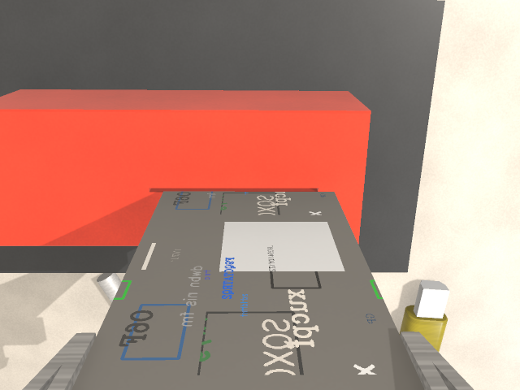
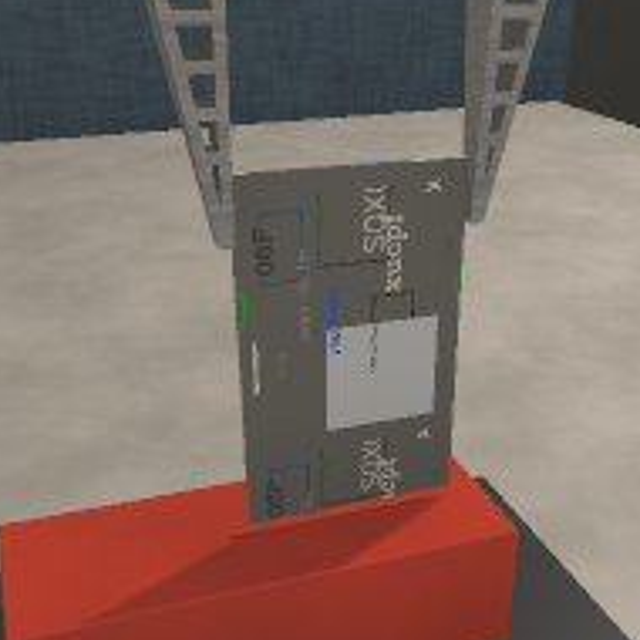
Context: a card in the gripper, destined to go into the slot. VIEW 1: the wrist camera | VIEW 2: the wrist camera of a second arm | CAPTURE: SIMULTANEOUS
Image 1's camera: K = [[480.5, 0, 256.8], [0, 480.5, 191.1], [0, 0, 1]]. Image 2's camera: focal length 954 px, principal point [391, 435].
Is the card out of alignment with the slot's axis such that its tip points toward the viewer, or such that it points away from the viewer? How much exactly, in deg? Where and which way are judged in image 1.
0°

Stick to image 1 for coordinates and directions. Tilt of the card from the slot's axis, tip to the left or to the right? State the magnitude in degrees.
0°

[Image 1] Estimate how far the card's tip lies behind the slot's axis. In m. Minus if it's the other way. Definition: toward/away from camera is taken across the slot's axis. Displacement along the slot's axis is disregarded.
-0.0005

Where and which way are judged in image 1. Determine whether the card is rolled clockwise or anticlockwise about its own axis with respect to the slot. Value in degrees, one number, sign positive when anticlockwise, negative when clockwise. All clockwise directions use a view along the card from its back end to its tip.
0

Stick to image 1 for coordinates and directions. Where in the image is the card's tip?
[249, 192]

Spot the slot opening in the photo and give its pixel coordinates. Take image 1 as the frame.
[233, 190]

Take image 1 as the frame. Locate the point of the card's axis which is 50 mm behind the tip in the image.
[249, 275]

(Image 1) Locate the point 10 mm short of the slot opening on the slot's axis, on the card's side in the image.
[232, 201]

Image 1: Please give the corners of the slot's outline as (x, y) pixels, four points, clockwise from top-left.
[151, 187], [315, 188], [315, 192], [152, 192]

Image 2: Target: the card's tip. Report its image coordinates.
[352, 503]

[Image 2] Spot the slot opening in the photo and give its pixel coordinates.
[334, 517]

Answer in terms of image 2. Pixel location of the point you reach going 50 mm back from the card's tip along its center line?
[352, 322]

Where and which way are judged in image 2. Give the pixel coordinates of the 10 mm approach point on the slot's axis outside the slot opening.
[334, 484]

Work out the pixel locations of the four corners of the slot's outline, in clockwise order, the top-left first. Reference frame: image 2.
[232, 536], [427, 496], [429, 499], [233, 539]

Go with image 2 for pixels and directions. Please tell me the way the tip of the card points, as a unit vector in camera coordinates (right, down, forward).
[-0.02, 0.87, 0.49]

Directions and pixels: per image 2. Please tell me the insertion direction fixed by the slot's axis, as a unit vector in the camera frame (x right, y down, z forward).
[-0.02, 0.87, 0.49]

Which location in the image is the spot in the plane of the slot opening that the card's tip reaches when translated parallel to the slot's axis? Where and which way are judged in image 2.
[352, 513]

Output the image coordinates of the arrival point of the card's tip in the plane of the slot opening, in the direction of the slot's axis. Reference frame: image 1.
[249, 189]
